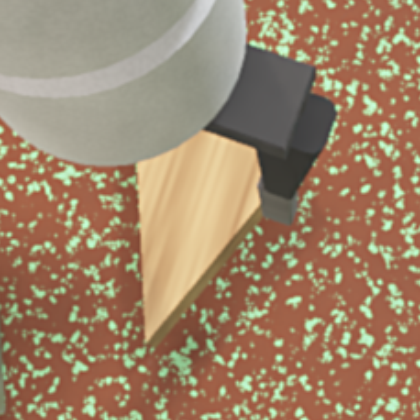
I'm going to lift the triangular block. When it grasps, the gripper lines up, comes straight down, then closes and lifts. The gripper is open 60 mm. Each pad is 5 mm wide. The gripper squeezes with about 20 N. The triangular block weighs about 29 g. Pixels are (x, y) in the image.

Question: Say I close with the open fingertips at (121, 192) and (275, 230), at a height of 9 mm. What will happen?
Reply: It's held firmly, and lifts cleanly.
